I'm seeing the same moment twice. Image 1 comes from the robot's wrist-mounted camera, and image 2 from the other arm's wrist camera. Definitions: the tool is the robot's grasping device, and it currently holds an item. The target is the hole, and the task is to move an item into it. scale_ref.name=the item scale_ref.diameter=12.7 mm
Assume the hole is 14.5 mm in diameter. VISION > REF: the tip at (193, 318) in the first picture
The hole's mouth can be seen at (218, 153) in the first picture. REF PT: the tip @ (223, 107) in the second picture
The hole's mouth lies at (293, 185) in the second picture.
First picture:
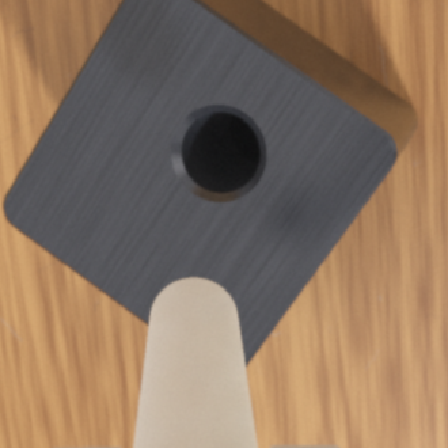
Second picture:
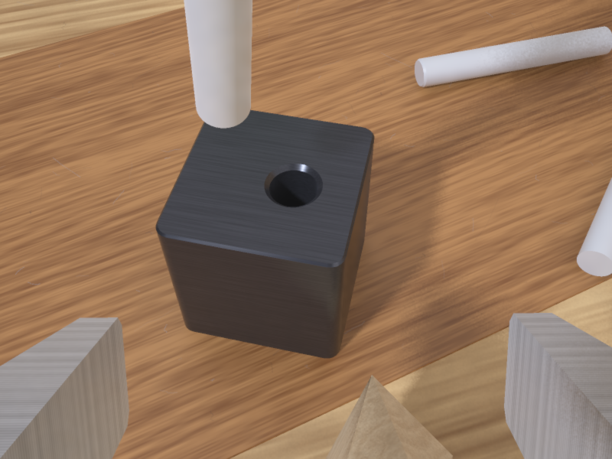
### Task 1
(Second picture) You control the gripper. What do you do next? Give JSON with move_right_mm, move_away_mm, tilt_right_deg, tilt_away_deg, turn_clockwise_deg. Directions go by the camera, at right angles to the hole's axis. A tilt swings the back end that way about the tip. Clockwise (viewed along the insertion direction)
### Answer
{"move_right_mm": 16.4, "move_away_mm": 10.5, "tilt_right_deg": -4, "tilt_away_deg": 14, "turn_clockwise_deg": 0}
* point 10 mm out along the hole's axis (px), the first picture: (205, 161)
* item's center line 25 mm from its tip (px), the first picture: (194, 371)
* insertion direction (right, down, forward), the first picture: [0.25, -0.24, 0.94]
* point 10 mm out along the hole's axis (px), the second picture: (292, 161)
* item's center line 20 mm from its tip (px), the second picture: (220, 51)
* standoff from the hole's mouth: 41.1 mm
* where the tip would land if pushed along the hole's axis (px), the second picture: (239, 217)
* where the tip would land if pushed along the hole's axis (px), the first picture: (250, 258)
